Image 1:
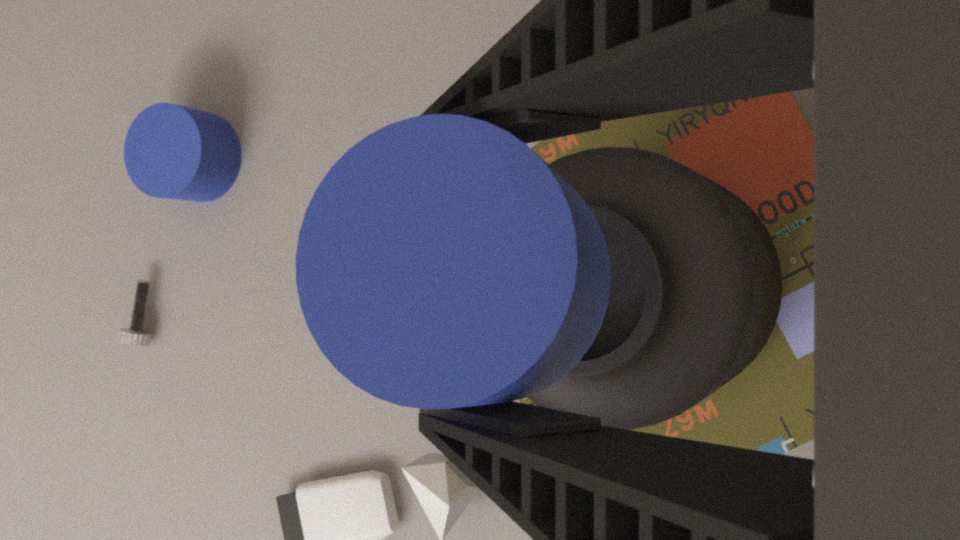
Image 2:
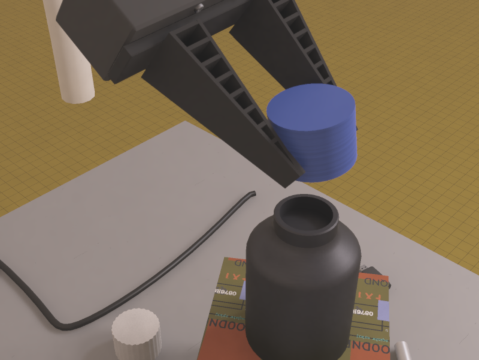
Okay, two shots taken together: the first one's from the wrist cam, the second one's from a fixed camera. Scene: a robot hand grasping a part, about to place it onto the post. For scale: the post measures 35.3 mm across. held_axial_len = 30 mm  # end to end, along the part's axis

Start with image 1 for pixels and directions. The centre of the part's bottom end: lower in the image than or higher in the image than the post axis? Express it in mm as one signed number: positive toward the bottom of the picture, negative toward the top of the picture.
-3
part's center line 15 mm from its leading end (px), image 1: [461, 270]
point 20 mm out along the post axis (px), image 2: [308, 183]
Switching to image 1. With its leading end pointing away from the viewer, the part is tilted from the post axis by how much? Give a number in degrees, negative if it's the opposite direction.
6
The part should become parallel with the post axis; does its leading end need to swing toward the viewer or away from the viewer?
toward
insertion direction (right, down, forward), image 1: [0.37, 0.00, 0.93]
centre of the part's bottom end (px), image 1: [487, 279]
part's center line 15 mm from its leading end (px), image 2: [312, 131]
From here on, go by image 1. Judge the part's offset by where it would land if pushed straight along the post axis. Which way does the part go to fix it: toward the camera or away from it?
Toward the camera, 4 mm.
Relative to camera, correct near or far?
Near
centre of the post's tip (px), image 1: [575, 290]
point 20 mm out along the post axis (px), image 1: [545, 291]
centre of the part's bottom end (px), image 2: [314, 156]
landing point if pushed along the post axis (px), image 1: [557, 278]
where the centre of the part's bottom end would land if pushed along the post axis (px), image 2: [309, 218]
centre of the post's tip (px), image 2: [306, 213]
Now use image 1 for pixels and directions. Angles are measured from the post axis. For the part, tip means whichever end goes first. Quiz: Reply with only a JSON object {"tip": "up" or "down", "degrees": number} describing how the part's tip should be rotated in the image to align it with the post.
{"tip": "up", "degrees": 5}
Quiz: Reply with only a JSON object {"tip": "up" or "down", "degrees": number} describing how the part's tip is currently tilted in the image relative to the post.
{"tip": "down", "degrees": 5}
